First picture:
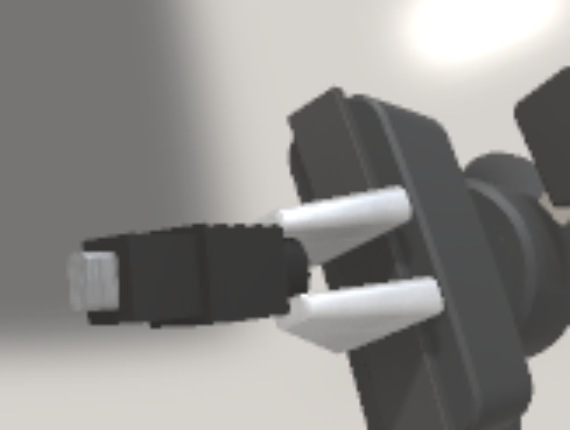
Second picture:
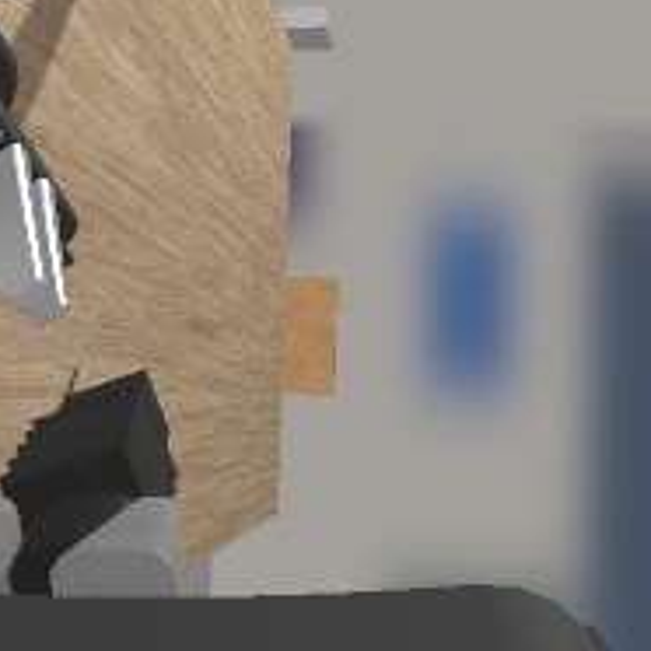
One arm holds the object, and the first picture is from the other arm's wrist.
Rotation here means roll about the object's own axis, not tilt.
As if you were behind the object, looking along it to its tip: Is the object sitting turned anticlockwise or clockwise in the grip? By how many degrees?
anticlockwise, 16.6°
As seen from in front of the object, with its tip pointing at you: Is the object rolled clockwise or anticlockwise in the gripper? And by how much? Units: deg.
clockwise, 16.6°
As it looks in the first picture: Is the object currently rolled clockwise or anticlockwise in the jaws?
clockwise
